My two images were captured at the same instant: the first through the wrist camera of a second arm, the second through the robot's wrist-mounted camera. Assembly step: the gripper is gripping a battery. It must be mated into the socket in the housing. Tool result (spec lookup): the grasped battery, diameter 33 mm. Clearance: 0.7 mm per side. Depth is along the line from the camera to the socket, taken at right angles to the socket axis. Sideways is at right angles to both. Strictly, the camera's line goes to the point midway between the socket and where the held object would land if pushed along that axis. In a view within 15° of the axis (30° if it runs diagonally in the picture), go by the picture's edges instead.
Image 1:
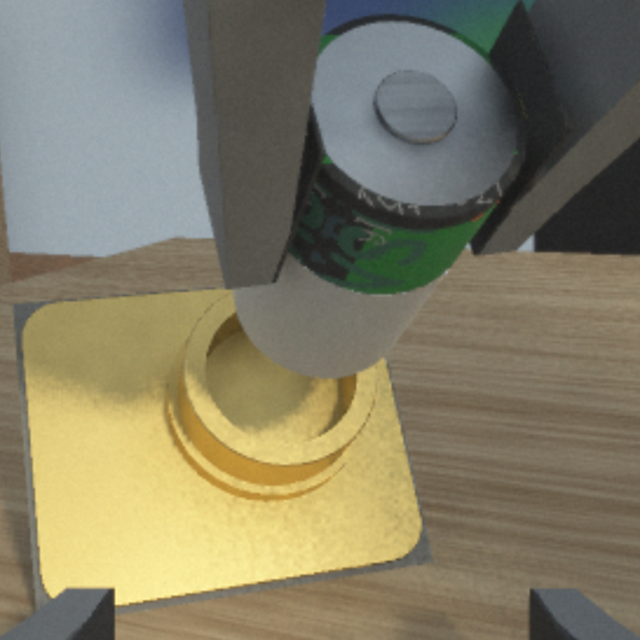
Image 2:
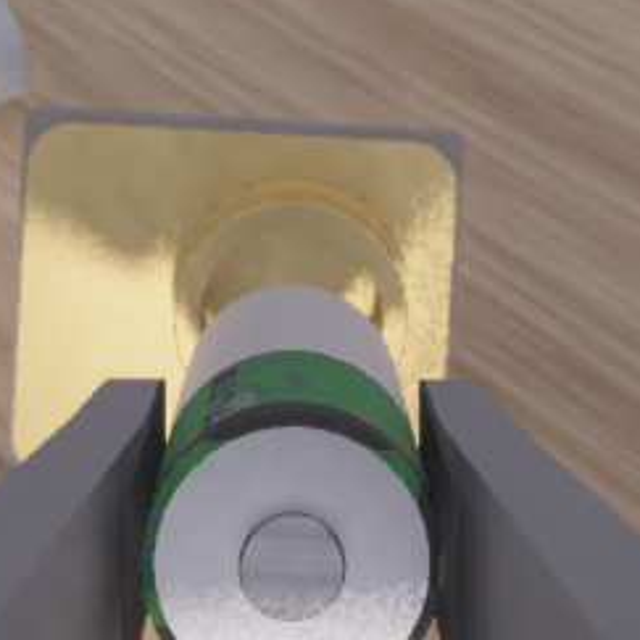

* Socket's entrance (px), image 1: [282, 370]
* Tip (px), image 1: [320, 296]
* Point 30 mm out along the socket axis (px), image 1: [308, 316]
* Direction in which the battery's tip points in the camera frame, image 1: [-0.21, 0.41, 0.88]
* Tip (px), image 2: [291, 390]
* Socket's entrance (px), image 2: [291, 320]
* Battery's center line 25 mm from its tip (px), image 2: [291, 446]
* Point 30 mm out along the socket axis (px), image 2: [291, 365]
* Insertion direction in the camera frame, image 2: [-0.01, -0.01, 1.00]
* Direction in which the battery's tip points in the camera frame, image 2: [-0.01, -0.01, 1.00]
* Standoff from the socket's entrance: 41.1 mm
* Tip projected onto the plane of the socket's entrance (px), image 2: [291, 323]
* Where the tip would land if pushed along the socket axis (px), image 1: [283, 372]
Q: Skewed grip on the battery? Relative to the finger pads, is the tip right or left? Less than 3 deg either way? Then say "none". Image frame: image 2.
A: none
